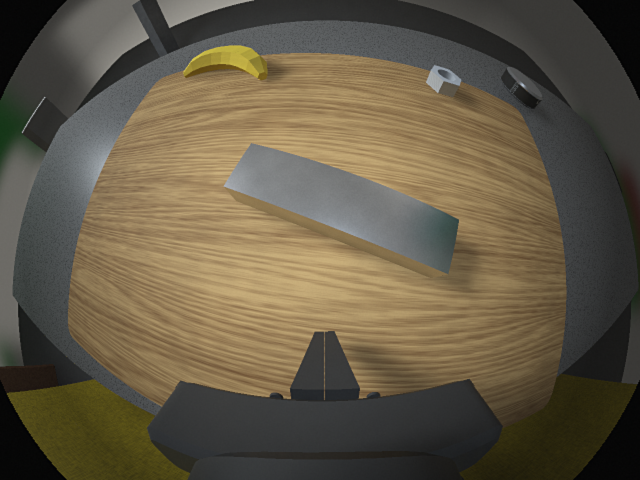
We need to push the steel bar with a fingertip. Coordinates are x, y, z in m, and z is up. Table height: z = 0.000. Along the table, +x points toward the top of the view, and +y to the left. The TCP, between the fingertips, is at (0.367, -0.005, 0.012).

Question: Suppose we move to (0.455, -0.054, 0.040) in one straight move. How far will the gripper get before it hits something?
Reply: All the way

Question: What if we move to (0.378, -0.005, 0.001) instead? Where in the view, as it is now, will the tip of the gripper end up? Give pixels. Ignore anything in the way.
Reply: (324, 316)

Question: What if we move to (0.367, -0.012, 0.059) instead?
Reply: (343, 357)
